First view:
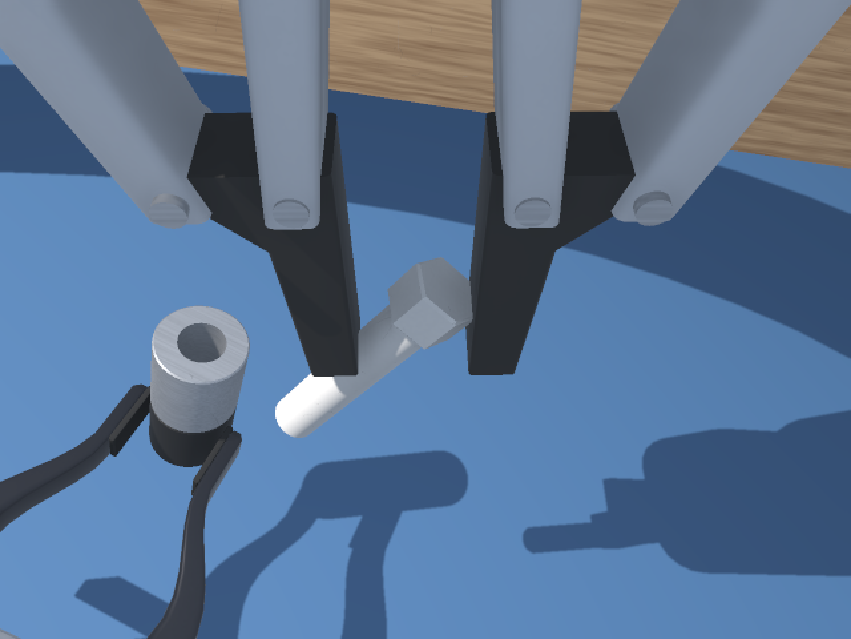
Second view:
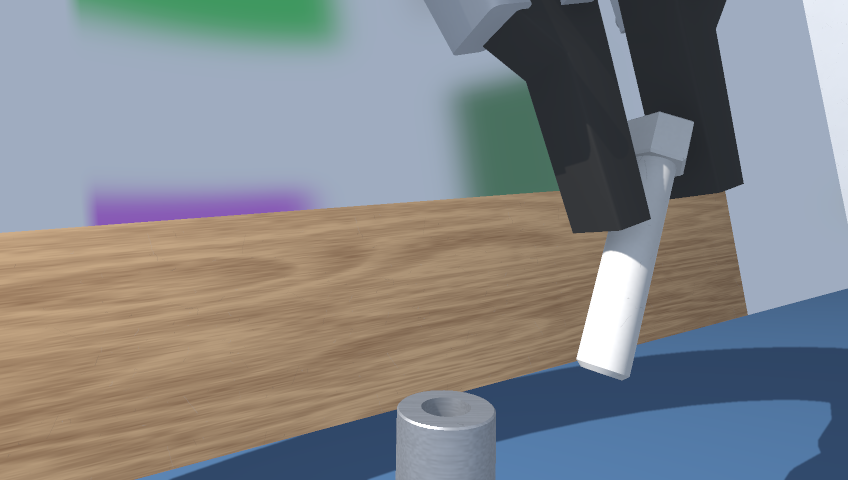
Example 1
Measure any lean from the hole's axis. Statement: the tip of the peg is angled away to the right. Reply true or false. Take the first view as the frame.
false

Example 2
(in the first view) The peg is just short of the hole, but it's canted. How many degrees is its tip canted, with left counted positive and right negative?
+19°

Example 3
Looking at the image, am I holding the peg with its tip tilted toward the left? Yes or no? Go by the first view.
Yes

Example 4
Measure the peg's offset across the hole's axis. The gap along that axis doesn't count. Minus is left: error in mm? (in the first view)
23 mm

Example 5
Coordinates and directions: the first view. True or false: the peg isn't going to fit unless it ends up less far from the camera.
False

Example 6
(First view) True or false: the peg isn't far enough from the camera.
True

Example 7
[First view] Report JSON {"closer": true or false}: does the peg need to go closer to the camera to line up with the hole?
{"closer": false}

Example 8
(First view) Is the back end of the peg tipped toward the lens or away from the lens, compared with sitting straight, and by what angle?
Away from the lens, 2°

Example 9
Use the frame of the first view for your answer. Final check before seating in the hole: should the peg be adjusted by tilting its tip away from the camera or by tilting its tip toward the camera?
It should be adjusted by tilting its tip 2° away from the camera.

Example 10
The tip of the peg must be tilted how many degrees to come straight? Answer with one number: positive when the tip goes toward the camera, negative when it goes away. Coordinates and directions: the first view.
-2°
